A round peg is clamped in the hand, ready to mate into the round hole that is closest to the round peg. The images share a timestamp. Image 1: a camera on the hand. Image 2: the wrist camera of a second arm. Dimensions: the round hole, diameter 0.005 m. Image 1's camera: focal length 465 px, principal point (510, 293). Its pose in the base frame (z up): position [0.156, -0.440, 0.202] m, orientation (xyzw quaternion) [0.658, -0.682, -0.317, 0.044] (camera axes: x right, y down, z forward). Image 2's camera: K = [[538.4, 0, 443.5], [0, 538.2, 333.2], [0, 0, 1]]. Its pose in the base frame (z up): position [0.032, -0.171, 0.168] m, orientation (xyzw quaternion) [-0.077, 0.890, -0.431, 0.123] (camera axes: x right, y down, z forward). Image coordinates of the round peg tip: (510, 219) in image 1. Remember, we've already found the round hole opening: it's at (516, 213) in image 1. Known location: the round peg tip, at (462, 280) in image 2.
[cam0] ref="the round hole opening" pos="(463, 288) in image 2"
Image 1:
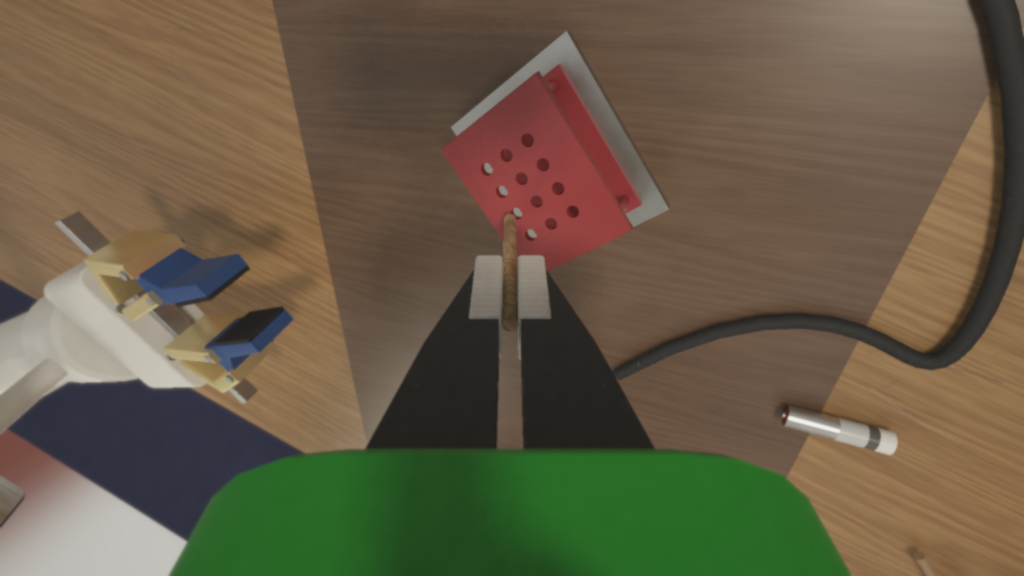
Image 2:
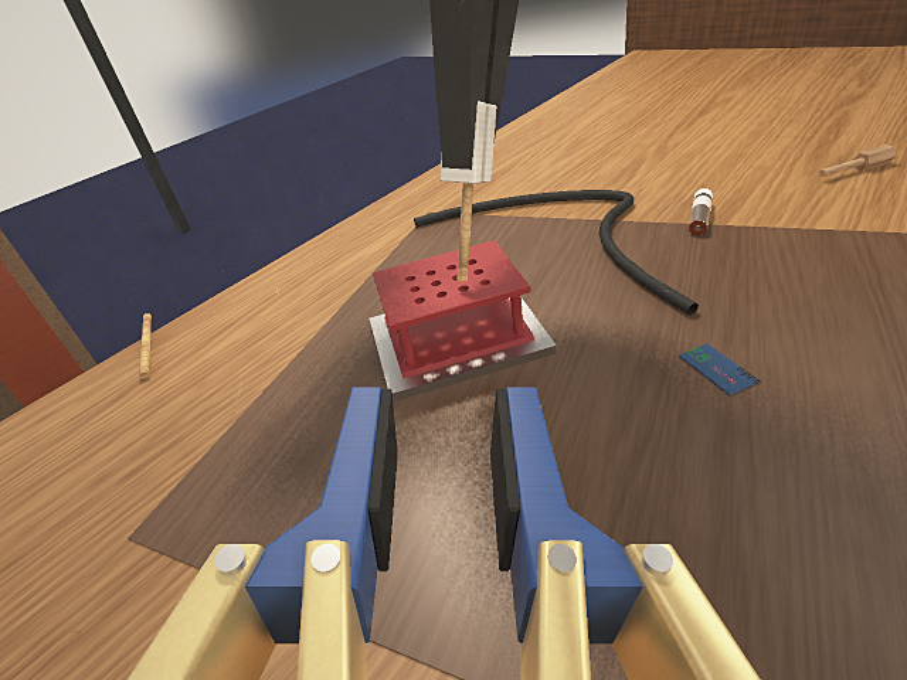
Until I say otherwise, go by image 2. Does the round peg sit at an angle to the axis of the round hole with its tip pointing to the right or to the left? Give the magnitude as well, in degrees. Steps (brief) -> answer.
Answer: Tip at (462, 280)
30 mm back along its center line: (466, 212)
If it were straight, that would be at (452, 219)
The difference has a component of 14.9 px to the right
At about 2.36 px/mm, that's 14.9 / 2.36 = 6.3 mm
Its tail end leans asin(6.3 / 30) = 12° that way, so its tip points to the left
=> Left, 12 degrees
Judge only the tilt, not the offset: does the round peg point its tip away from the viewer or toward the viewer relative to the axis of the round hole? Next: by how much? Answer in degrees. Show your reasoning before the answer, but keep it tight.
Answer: If it were straight, the round peg would be seen about 59° from end-on
It's seen about 76° from end-on
Its tail end leans 76 - 59 = 17° away from the viewer, so its tip points toward the viewer
=> Toward, 17 degrees
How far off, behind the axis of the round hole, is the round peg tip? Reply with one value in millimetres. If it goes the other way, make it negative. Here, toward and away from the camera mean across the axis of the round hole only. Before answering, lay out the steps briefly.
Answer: Image 2: tip at (462, 280), round hole at (463, 288)
Image 1: tip at (510, 219), round hole at (516, 213)
Let g be the gap along the axis, d the offset away from image 2's camera, and s the offset to the right in image 2
s ≈ 0.0 mm
In image 2 it looks 3.8 mm out along the axis: 0.84 g + 0.53 d = 3.8
In image 1 it looks 3.2 mm out along the axis: 0.49 g - 0.8 d + 0.36 s = 3.2
Solving: g = 5.1 mm, d = -0.9 mm
=> -0.9
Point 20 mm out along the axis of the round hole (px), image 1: (497, 233)
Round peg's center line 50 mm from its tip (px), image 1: (510, 291)
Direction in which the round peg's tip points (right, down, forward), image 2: [-0.05, 0.94, 0.33]
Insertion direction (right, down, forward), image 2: [0.15, 0.79, 0.60]
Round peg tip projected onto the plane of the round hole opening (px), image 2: (463, 289)
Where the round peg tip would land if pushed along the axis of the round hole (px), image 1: (514, 214)
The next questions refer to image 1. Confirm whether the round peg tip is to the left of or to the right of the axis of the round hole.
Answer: Left
